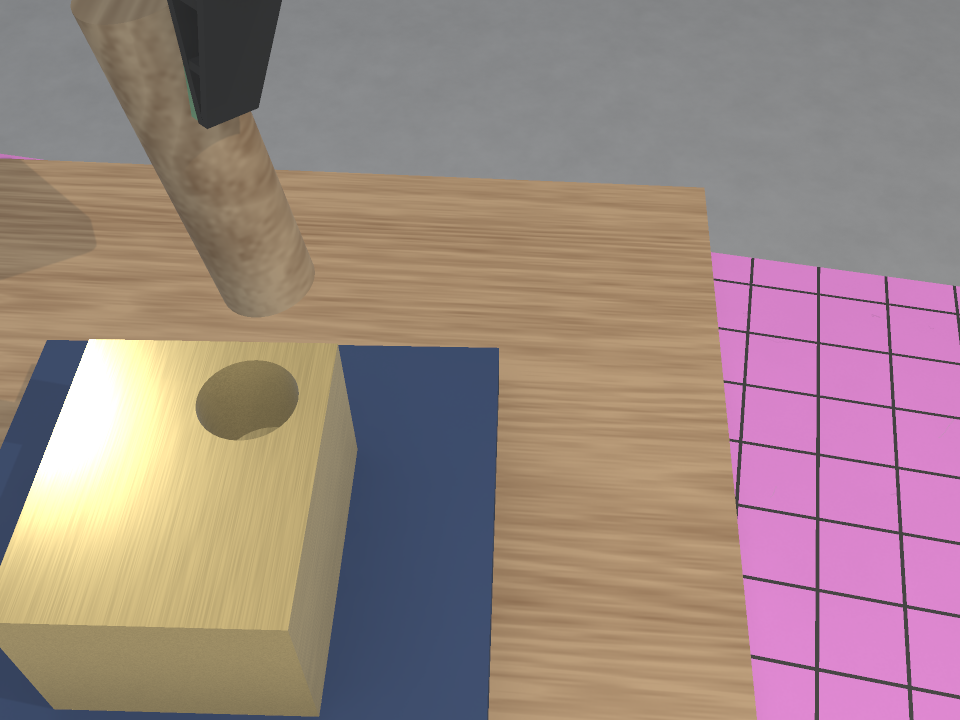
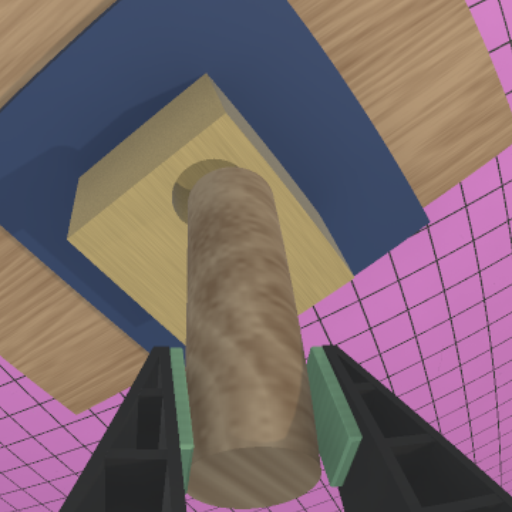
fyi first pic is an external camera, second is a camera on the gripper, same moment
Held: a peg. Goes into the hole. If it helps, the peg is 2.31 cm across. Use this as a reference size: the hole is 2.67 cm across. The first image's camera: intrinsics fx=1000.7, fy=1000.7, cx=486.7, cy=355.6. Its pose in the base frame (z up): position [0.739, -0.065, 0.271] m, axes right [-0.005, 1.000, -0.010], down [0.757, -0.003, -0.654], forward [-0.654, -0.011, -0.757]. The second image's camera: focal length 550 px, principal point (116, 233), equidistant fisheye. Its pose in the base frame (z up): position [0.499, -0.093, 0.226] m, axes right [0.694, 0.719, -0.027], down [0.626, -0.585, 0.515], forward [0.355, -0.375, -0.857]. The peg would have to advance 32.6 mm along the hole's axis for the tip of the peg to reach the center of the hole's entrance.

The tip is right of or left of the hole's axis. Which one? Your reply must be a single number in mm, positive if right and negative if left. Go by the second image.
4.6

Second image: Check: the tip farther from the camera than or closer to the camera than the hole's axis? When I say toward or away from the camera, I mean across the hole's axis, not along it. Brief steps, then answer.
The second image: tip at (230, 204), hole at (212, 196)
The first image: tip at (268, 281), hole at (247, 399)
Let g be the gap along the axis, d the offset away from the second image's camera, and s the offset to the right in the second image
s ≈ 4.6 mm
In the second image it looks 3.4 mm out along the axis: 0.47 g + 0.88 d - 0.02 s = 3.4
In the first image it looks 25.8 mm out along the axis: 0.65 g - 0.53 d - 0.55 s = 25.8
Solving: g = 32.6 mm, d = -13.5 mm
Answer: Closer

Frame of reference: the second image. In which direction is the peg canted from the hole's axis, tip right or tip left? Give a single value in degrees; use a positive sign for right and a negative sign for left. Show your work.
Tip at (230, 204)
50 mm back along its center line: (244, 350)
If it were straight, that would be at (269, 329)
The difference has a component of 29.7 px left
At about 5.17 px/mm, that's 29.7 / 5.17 = 5.7 mm
Its tail end leans asin(5.7 / 50) = 7° that way, so its tip points right
Answer: 7

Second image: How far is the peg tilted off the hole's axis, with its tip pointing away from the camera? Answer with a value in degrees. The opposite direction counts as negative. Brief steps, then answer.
Tip at (230, 204)
50 mm back along its center line: (244, 350)
If it were straight, that would be at (269, 329)
The difference has a component of 15.5 px farther from the camera
At about 3.71 px/mm, that's 15.5 / 3.71 = 4.2 mm
Its tail end leans asin(4.2 / 50) = 5° that way, so its tip points closer to the camera
Answer: -5
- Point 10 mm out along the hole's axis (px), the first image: (239, 374)
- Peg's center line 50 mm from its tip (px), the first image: (191, 114)
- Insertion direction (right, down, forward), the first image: [0.01, 0.65, 0.76]
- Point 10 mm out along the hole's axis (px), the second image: (216, 210)
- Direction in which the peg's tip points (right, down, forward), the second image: [0.11, -0.61, 0.79]
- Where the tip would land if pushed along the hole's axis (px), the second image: (214, 156)
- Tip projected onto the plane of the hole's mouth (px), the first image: (290, 368)

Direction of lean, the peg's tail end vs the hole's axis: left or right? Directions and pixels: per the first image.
Left
